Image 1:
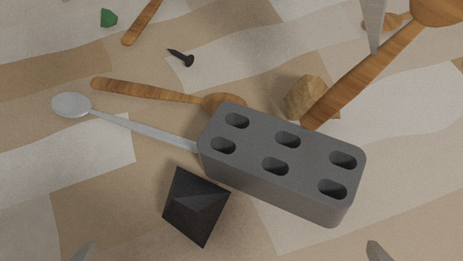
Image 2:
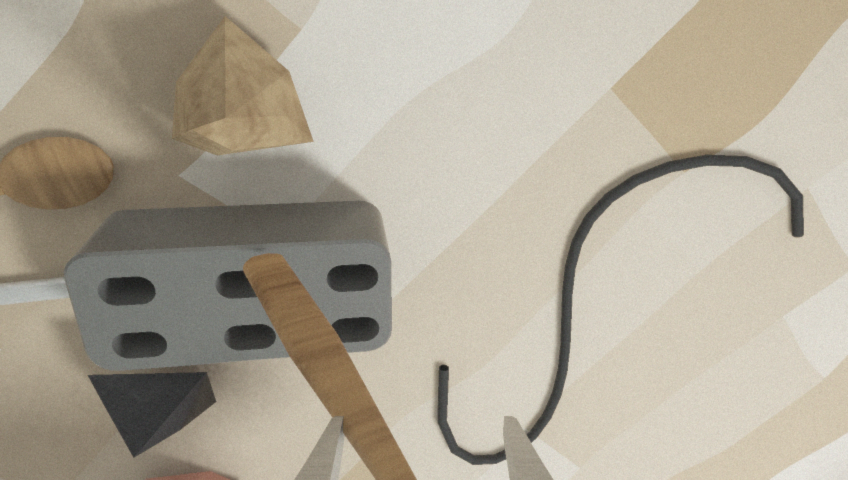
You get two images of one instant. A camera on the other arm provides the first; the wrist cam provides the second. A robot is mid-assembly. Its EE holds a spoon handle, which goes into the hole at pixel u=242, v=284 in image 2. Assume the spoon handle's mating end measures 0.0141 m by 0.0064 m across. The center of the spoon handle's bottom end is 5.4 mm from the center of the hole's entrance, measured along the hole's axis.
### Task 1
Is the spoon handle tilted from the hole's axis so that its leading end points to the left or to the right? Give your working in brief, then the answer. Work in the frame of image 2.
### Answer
Leading end at [261, 259]
50 mm back along its center line: [307, 335]
If it were straight, that would be at [241, 345]
The difference has a component of 61.9 px to the right
At about 3.75 px/mm, that's 61.9 / 3.75 = 16.5 mm
Its back end leans asin(16.5 / 50) = 19° that way, so its leading end points to the left
Answer: left
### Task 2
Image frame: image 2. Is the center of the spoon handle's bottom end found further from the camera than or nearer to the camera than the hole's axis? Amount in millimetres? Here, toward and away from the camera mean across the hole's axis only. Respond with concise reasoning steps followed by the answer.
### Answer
Image 2: leading end at [261, 259], hole at [242, 284]
Image 1: leading end at [305, 125], hole at [287, 139]
Let g be the gap along the axis, d the offset away from image 2's camera, and s the offset to the right in image 2
s ≈ 4.0 mm
In image 2 it looks -9.6 mm out along the axis: 0.51 g + 0.86 d - 0.02 s = -9.6
In image 1 it looks 11.2 mm out along the axis: 0.53 g - 0.72 d - 0.46 s = 11.2
Solving: g = 5.3 mm, d = -14.2 mm
Answer: nearer, 14.2 mm
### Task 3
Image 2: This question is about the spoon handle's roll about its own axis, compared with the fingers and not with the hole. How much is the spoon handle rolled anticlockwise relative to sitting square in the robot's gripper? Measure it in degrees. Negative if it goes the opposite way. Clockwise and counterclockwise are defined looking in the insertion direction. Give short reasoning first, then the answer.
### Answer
Across its leading end, its midline runs from [248, 262] to [273, 257]
Square in the fingers, that would run from [248, 262] to [273, 257]
So it's rolled about 0°
Answer: 0
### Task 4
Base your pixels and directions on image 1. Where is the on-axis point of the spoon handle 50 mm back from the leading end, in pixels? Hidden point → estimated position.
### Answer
[343, 91]
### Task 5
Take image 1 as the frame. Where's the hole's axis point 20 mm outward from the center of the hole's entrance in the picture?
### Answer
[289, 123]
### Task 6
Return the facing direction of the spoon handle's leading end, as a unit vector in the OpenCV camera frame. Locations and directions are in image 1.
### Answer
[-0.25, 0.38, 0.89]
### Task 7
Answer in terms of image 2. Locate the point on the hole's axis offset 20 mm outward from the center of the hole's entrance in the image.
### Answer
[234, 314]
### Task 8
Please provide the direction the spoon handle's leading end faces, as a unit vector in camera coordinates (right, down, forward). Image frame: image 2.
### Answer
[-0.48, -0.39, 0.79]
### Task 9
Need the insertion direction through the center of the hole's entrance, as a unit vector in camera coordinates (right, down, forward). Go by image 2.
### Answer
[-0.15, -0.43, 0.89]
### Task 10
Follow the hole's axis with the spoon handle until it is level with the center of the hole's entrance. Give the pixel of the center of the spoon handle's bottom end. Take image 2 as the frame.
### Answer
[262, 252]
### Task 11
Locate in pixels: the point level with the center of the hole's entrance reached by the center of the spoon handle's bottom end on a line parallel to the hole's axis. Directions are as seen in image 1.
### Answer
[304, 130]
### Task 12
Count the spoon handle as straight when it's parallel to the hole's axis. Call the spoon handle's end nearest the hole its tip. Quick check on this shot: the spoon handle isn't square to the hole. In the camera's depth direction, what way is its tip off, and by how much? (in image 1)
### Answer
Away from the camera, 5°
